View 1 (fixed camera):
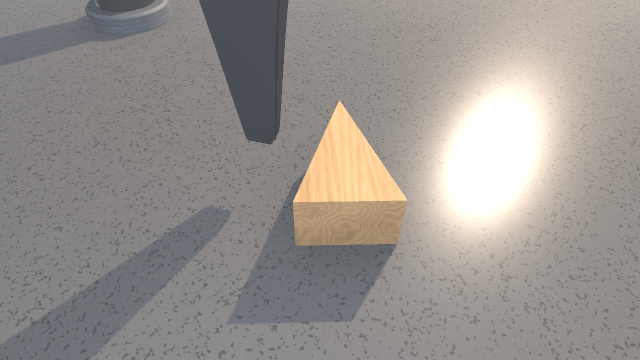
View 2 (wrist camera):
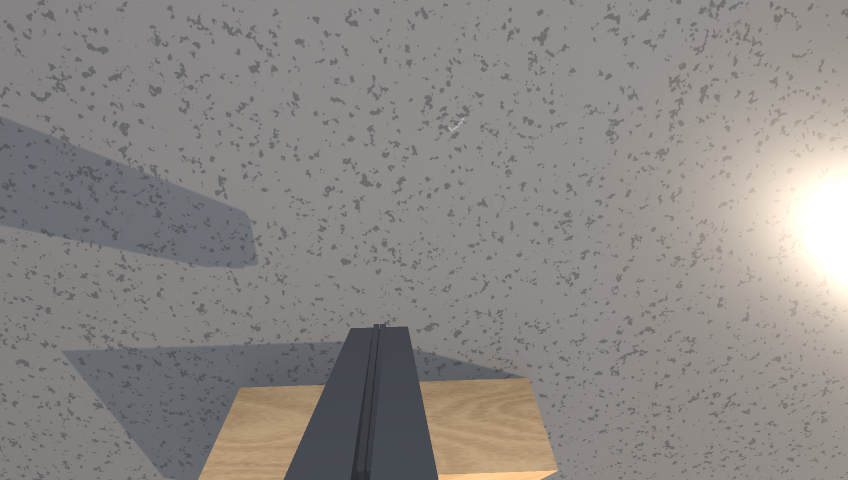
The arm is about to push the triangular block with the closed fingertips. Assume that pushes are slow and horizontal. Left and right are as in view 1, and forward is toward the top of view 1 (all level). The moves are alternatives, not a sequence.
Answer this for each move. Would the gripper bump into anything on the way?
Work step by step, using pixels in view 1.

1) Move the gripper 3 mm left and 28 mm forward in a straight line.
Path of the gripper's tip: (263, 137) to (263, 111)
Height above the table: 32 mm to 32 mm
Nothing is in the way.
Answer: No.

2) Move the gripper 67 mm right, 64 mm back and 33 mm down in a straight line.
Path of the gripper's tip: (263, 137) to (372, 250)
Height above the table: 32 mm to 0 mm
After 34 mm, a finger hits the triangular block at (311, 162).
Answer: Yes.

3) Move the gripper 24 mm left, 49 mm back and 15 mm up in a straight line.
Path of the gripper's tip: (263, 137) to (206, 172)
Height above the table: 32 mm to 48 mm
Nothing is in the way.
Answer: No.

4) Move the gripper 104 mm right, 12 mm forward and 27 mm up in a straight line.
Path of the gripper's tip: (263, 137) to (430, 91)
Height above the table: 32 mm to 59 mm
Nothing is in the way.
Answer: No.
